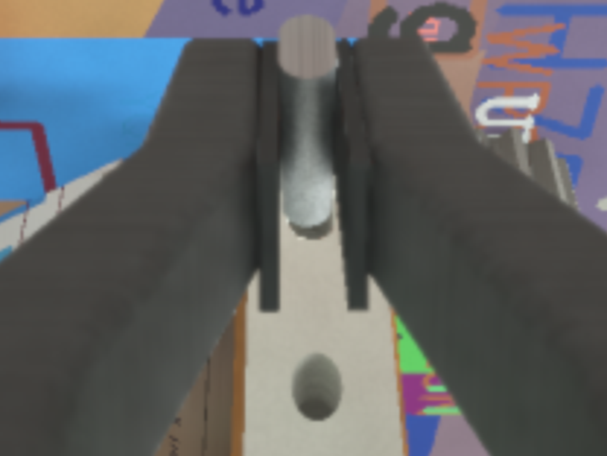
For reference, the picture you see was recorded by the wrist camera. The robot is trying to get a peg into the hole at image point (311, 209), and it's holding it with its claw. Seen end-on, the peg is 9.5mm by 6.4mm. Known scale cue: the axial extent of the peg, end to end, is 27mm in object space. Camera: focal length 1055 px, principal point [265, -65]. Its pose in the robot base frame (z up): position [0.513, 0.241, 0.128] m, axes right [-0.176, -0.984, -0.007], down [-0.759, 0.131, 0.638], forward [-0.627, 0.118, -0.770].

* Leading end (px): [306, 193]
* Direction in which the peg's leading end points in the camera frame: [0.02, 0.76, 0.65]
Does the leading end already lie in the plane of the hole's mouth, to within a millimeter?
No
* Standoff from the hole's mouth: 21 mm
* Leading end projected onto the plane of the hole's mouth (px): [304, 286]
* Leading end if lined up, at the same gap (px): [313, 115]
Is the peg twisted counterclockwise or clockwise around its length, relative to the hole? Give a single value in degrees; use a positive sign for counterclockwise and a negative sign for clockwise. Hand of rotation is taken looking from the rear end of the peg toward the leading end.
0
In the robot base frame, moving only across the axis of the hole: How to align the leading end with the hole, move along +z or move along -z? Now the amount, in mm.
13 mm -z
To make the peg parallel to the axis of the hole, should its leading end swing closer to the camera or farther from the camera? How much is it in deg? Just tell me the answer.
1° closer
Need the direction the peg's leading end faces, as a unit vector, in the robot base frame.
[-0.99, 0.16, -0.02]
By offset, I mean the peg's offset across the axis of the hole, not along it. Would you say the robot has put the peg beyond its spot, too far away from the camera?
No
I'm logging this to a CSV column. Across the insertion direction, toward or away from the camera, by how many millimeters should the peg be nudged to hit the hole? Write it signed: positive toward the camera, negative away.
-13
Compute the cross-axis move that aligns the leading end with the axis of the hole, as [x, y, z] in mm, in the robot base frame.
[-0.2, -1.2, -12.9]
